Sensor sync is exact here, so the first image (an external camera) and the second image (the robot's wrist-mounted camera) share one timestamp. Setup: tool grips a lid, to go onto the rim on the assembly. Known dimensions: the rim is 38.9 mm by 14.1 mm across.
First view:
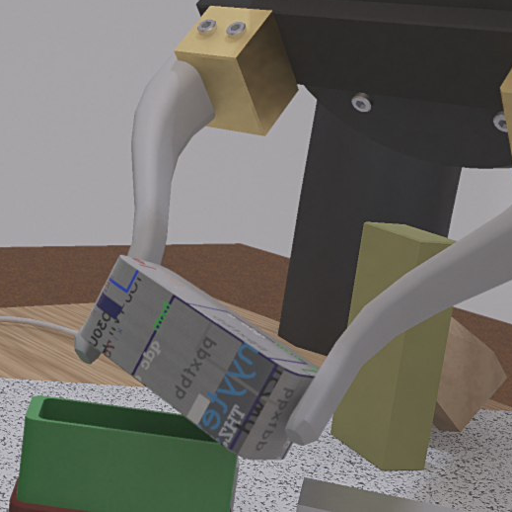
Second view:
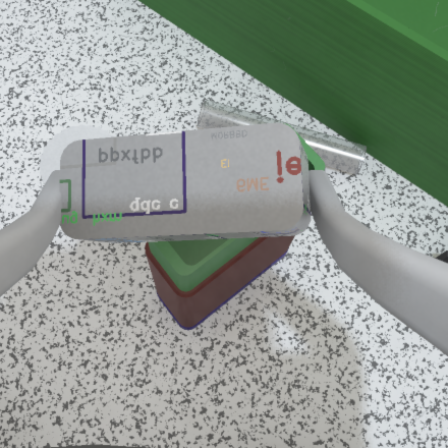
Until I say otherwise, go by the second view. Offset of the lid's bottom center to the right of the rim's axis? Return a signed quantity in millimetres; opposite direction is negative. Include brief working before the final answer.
Bottom at [199, 194], rim at [236, 195]
Gap along the axis ≈ 7.0 mm
Pushed straight on, it lands at [199, 206]
Its miss has a component of 36.1 px to the left
Scale that way ≈ 4.87 px/mm
Offset = 36.1 / 4.87 = 7.4 mm
Final answer: -7.4

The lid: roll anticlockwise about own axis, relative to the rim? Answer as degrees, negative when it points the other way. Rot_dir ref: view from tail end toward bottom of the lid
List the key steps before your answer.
Across its bottom, its midline runs from [198, 150] to [200, 239]
Matched to the rim, that would run from [172, 161] to [228, 228]
So it's rolled about 38° clockwise
Final answer: -38

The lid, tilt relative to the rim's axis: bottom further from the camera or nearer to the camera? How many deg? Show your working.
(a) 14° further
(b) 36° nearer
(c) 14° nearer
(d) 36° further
Bottom at [199, 194]
10 mm back along its center line: [185, 187]
If it were straight, that would be at [200, 175]
The difference has a component of 13.0 px nearer to the camera
At about 5.22 px/mm, that's 13.0 / 5.22 = 2.5 mm
Its tail end leans asin(2.5 / 10) = 14° that way, so its bottom points further from the camera
Final answer: a

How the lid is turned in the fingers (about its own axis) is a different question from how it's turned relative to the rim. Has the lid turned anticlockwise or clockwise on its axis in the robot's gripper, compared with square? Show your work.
Across its bottom, its midline runs from [198, 150] to [200, 239]
Square in the fingers, that would run from [199, 150] to [199, 239]
So it's rolled about 2° anticlockwise
Final answer: Anticlockwise

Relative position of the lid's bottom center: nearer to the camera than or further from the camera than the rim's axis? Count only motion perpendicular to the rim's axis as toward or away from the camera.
Nearer

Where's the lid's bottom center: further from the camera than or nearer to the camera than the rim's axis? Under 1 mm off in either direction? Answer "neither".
Nearer

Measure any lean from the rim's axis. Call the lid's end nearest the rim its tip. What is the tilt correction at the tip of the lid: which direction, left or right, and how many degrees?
Left, 14°

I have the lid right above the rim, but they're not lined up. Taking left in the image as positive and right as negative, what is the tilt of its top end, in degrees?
14°
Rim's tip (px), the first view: [132, 419]
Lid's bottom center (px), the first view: [178, 394]
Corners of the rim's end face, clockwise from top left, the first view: [33, 394], [235, 421], [240, 447], [23, 418]
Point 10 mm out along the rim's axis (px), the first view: [139, 367]
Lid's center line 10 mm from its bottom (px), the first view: [203, 346]
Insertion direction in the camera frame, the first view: [-0.11, 0.98, 0.18]
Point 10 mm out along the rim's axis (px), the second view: [240, 177]
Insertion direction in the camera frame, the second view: [-0.01, 0.40, 0.92]
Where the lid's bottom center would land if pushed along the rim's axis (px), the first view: [173, 430]

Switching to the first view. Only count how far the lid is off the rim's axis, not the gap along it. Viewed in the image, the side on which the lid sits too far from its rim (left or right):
Right

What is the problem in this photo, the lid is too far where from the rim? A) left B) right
B
